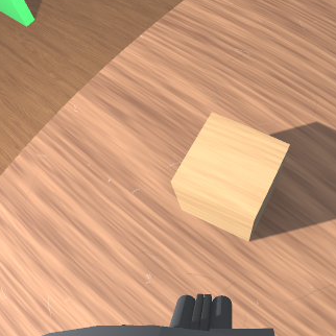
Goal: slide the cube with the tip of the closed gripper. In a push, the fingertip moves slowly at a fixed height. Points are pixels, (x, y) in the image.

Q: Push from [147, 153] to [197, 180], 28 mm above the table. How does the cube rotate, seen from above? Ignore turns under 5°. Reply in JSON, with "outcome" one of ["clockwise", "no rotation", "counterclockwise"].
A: {"outcome": "counterclockwise"}

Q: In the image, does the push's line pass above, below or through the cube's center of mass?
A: Below it

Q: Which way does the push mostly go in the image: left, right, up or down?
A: right
